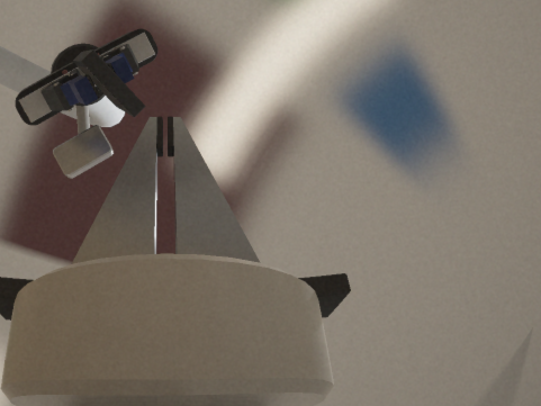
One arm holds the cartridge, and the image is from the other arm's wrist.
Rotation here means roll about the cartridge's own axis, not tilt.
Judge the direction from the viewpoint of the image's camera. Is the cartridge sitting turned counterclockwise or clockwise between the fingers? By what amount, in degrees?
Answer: Counterclockwise, 15°
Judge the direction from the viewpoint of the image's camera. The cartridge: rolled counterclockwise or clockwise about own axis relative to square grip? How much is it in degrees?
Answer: Counterclockwise, 15°
